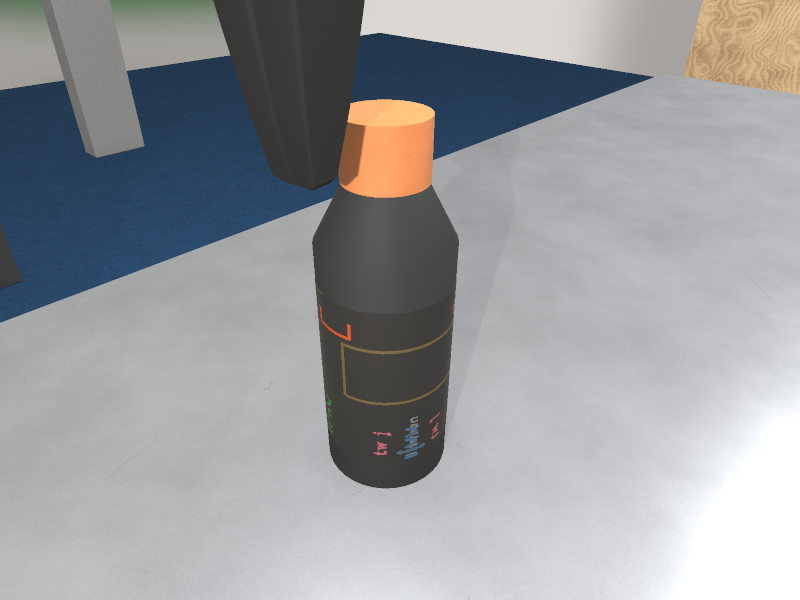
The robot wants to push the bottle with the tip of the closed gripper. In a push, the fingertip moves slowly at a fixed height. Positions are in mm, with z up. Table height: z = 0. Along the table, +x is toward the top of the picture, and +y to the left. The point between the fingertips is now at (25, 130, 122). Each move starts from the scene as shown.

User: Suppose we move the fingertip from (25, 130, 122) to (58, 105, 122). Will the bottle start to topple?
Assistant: Yes.

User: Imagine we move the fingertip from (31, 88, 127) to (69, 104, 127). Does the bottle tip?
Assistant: Yes.

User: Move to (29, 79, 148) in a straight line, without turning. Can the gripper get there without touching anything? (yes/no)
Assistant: yes

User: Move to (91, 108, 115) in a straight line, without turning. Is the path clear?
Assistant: No.

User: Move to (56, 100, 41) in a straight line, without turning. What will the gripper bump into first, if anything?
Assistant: The bottle

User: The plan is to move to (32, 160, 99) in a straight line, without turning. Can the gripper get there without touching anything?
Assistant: Yes.
